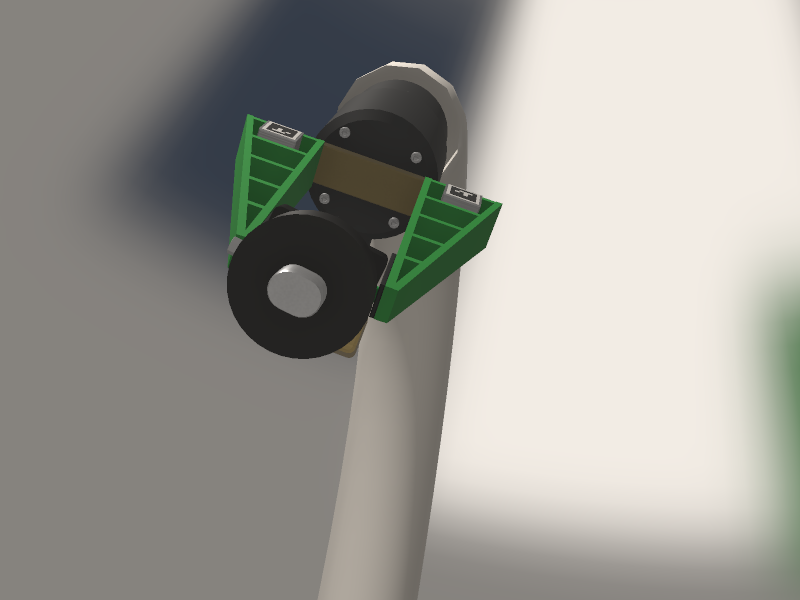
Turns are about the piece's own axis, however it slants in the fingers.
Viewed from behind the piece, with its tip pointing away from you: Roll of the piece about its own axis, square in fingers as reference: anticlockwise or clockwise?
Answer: anticlockwise

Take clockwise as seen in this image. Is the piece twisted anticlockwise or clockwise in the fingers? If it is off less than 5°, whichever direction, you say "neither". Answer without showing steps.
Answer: clockwise

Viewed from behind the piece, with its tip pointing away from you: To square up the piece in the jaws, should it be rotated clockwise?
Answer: yes
